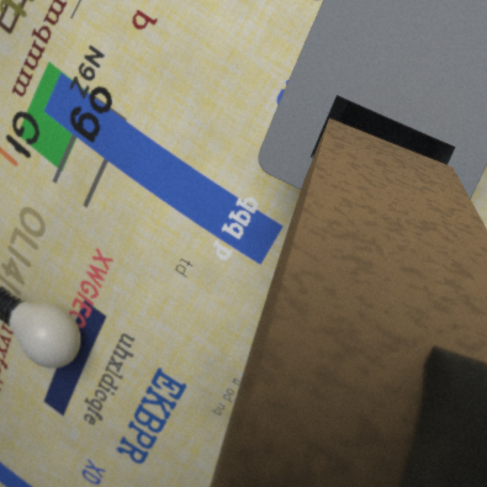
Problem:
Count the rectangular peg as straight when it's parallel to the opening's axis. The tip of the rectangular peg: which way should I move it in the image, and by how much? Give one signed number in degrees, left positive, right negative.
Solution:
-4.7°
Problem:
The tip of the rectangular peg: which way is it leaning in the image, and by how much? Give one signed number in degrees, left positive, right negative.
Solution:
4.7°
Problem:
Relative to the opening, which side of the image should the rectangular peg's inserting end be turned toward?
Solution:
Right
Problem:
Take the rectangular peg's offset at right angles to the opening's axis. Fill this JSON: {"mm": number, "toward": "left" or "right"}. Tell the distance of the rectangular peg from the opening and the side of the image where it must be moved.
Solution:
{"mm": 1, "toward": "right"}
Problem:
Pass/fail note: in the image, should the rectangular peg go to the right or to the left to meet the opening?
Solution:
To the right
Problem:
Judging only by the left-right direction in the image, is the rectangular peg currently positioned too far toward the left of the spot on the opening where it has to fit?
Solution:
Yes
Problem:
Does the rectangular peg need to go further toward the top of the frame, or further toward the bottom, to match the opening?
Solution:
Further toward the top
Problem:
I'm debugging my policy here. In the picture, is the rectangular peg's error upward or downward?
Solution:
Downward
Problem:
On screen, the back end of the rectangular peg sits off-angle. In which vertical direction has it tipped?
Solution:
Down
